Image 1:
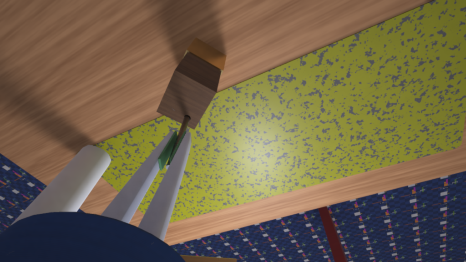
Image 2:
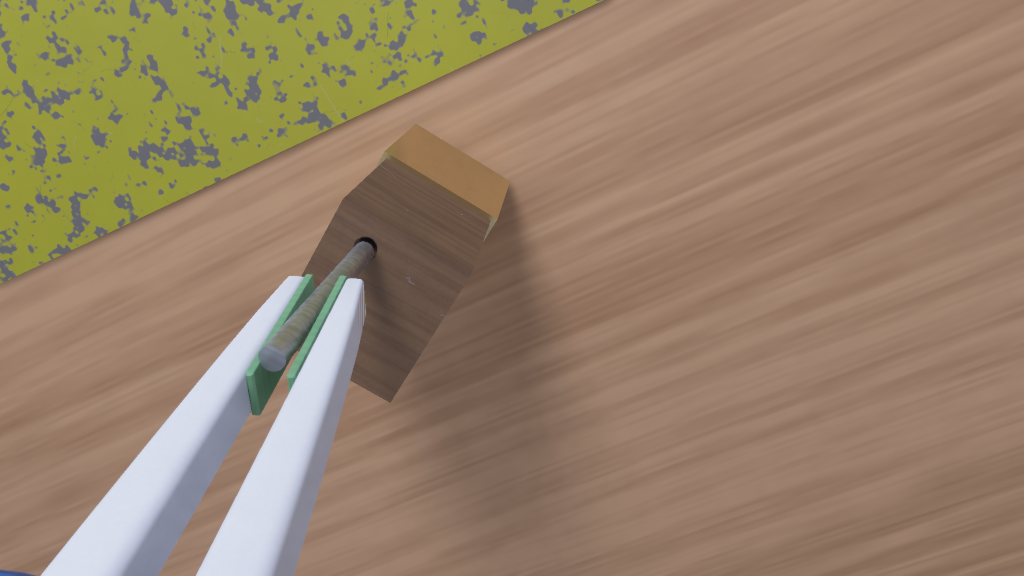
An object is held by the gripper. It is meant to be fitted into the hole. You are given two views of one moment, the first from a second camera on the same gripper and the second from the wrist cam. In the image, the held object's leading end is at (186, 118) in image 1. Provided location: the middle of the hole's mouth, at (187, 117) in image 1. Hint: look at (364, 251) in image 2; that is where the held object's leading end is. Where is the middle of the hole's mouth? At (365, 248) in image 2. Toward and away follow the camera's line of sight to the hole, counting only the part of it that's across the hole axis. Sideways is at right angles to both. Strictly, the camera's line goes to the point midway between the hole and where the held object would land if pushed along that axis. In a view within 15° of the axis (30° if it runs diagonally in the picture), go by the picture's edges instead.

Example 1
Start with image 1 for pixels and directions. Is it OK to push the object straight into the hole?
Yes. It's lined up and straight, so push it straight in.
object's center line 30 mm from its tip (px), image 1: (180, 138)
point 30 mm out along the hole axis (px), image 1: (179, 137)
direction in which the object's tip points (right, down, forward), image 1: [0.02, -0.58, 0.81]
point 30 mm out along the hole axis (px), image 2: (333, 288)
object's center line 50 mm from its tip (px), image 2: (298, 327)
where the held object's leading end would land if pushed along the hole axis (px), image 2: (365, 249)
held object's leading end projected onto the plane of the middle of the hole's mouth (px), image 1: (187, 117)

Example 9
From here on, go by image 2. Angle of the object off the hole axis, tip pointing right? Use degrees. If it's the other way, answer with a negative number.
1

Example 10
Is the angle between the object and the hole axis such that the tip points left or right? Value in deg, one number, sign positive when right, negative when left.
1
